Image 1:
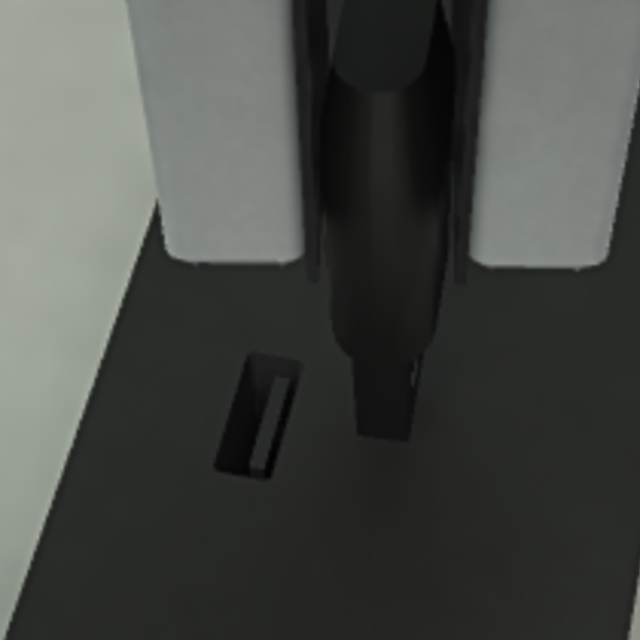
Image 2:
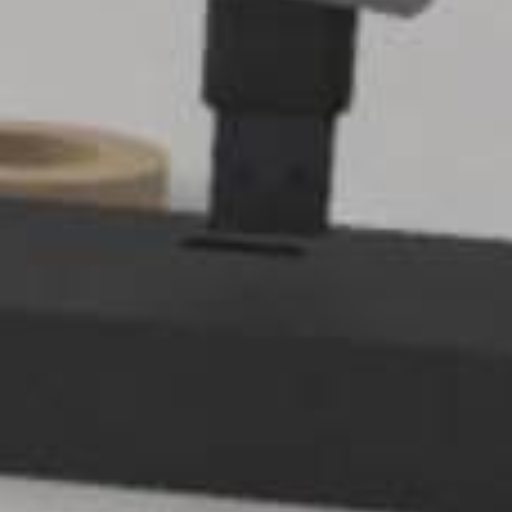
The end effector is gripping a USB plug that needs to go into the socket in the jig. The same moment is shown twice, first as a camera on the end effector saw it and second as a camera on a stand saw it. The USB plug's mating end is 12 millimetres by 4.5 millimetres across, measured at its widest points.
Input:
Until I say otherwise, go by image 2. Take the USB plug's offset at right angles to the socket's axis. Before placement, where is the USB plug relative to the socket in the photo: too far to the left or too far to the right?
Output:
It's too far to the right.
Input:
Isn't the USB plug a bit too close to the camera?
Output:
Yes
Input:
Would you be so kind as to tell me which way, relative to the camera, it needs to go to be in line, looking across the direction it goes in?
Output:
Away from the camera
